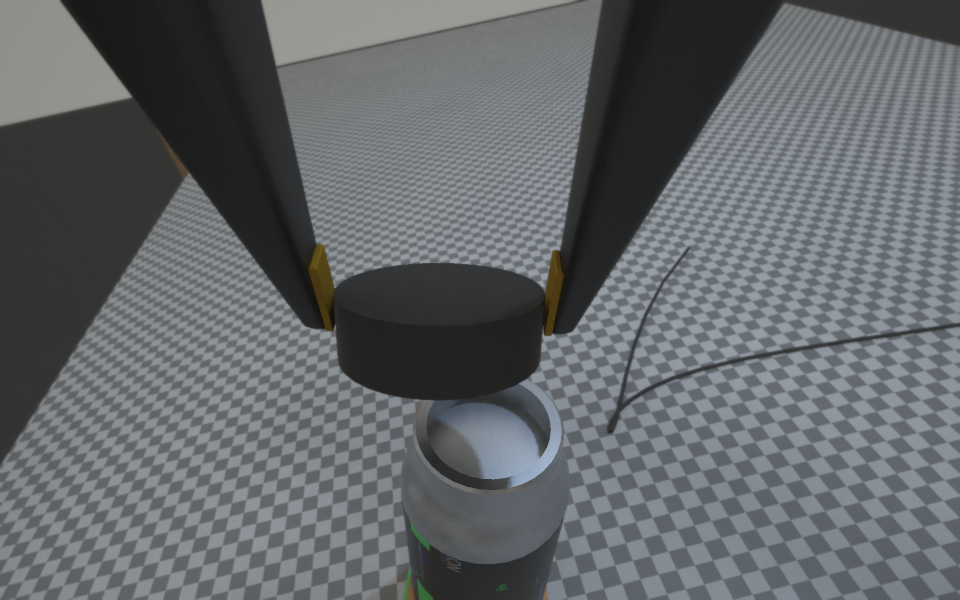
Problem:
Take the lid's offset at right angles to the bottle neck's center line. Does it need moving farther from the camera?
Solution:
Yes.
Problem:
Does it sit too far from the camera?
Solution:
No.
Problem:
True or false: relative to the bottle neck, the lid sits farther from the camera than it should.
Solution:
False
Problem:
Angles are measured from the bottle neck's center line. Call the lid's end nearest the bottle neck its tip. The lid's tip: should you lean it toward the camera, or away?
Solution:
away
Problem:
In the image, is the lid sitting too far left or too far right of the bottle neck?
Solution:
Left
